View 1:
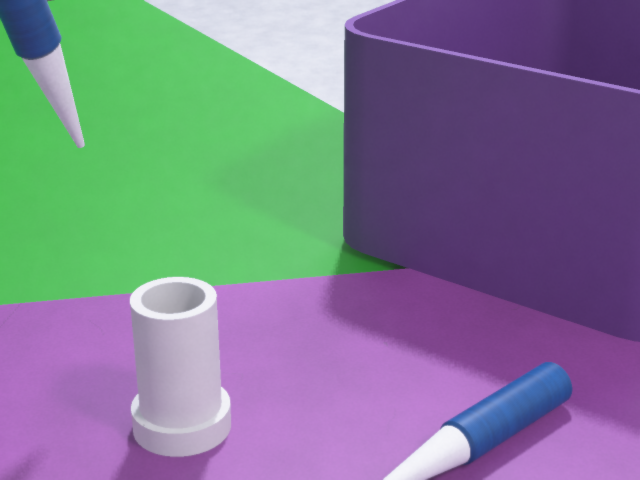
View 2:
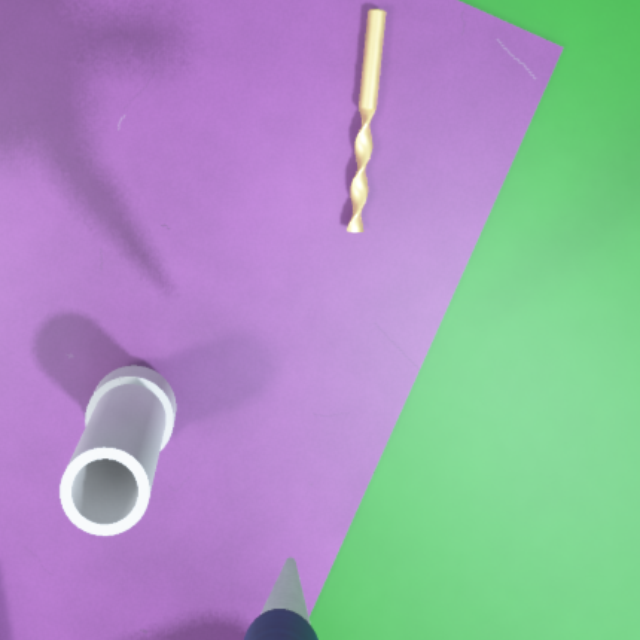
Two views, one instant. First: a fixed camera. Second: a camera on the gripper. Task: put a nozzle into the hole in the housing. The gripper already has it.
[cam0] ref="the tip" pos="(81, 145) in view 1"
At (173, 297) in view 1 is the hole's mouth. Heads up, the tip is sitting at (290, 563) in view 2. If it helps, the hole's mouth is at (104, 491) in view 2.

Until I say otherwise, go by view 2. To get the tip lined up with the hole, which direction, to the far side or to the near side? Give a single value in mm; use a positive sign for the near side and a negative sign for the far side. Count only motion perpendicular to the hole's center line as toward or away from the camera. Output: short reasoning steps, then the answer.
View 2: tip at (290, 563), hole at (104, 491)
View 1: tip at (81, 145), hole at (173, 297)
Let g be the gap along the axis, d the offset away from view 2's camera, and s the offset to the right in view 2
s ≈ 38.6 mm
In view 2 it looks 1.6 mm out along the axis: 0.57 g + 0.8 d - 0.17 s = 1.6
In view 1 it looks 38.6 mm out along the axis: 0.87 g + 0.15 d + 0.46 s = 38.6
Solving: g = 25.3 mm, d = -7.8 mm
Answer: -7.8
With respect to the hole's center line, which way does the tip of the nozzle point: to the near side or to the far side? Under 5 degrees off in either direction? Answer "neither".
Far side
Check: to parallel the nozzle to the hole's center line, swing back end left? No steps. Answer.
No
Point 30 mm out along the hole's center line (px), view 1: (165, 177)
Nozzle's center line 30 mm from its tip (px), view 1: (37, 42)
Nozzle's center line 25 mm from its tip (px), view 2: (283, 638)
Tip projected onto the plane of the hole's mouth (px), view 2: (281, 476)
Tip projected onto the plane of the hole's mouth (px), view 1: (90, 237)
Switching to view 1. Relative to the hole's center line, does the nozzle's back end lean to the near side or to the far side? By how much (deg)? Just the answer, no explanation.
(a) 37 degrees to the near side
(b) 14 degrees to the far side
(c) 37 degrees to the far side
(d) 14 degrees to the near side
d
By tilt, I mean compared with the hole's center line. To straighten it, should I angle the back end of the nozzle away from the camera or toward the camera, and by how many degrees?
Away from the camera, 14 degrees
